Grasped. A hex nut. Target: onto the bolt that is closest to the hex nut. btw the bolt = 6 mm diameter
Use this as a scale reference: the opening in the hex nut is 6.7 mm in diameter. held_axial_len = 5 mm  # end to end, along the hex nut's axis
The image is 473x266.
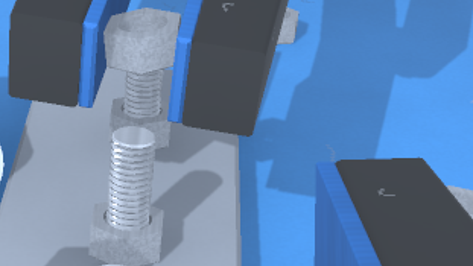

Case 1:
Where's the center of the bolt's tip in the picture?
(134, 135)

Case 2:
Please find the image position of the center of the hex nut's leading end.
(145, 58)

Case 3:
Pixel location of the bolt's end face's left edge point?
(112, 134)

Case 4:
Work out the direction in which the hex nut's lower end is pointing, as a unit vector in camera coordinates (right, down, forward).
[0.08, 0.90, 0.43]

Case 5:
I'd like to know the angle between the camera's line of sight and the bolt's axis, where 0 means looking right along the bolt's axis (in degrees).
63°

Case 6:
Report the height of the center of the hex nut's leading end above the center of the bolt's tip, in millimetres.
8.9 mm

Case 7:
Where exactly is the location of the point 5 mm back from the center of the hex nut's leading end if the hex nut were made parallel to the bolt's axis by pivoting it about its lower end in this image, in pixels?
(148, 23)

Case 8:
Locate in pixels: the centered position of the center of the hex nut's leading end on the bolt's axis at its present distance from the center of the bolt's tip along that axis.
(139, 74)

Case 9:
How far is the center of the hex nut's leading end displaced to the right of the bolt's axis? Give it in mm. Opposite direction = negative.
0.7

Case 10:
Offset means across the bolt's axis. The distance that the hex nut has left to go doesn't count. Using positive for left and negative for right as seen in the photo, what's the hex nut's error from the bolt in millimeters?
-0.7 mm

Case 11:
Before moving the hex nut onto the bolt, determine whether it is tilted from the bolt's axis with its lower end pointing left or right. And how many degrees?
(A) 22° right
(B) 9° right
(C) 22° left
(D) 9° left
B

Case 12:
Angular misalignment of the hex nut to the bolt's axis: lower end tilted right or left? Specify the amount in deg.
right, 9°

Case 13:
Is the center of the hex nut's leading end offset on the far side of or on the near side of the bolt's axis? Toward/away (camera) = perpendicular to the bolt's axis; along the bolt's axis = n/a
far side

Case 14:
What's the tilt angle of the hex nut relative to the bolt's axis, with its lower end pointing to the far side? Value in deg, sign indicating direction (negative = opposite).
-1
